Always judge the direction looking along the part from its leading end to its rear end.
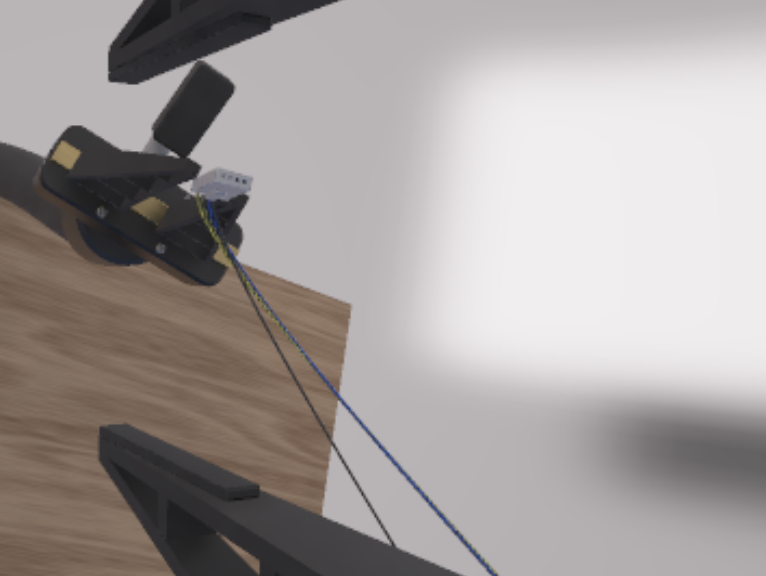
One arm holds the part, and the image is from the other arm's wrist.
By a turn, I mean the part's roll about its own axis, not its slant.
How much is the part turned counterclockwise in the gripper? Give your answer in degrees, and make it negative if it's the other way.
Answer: +16
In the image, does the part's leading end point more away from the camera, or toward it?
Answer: Toward
